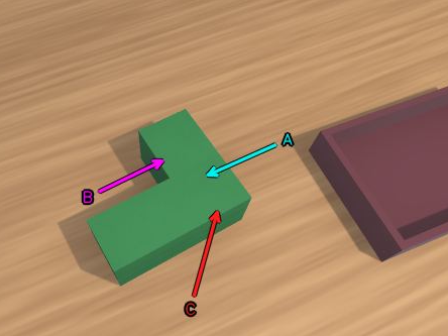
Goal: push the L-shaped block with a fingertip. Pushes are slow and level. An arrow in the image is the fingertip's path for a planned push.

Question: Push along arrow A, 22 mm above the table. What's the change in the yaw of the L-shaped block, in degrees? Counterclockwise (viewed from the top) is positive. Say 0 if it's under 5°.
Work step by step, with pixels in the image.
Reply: The push goes from [275, 145] to [208, 174].
In the image, it goes mostly left.
The center of mass is at [172, 199]. Projected to the push's height, it's at [172, 190].
The push's line passes through the center of mass.
Pushing left, through the center of mass, slides it with almost no turn.
Answer: 0
